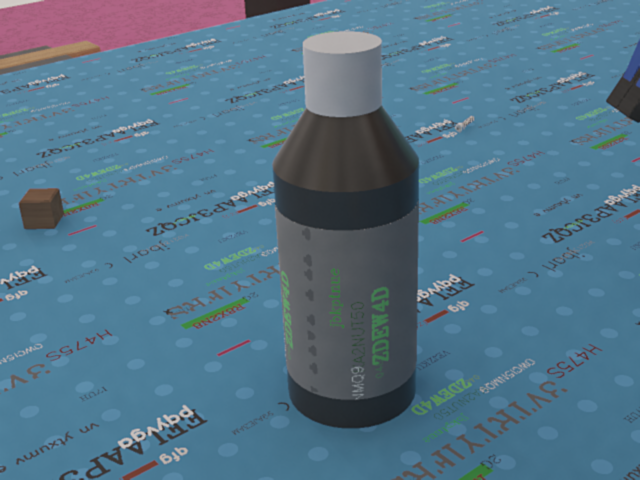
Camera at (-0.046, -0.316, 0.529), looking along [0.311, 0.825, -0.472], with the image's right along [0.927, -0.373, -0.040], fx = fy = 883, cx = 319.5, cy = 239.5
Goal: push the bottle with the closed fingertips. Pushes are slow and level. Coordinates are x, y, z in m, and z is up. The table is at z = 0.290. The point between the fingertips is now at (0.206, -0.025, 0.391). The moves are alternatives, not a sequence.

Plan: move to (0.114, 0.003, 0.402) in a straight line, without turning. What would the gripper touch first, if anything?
Nothing

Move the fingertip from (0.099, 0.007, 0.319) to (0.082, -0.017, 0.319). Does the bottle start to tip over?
No
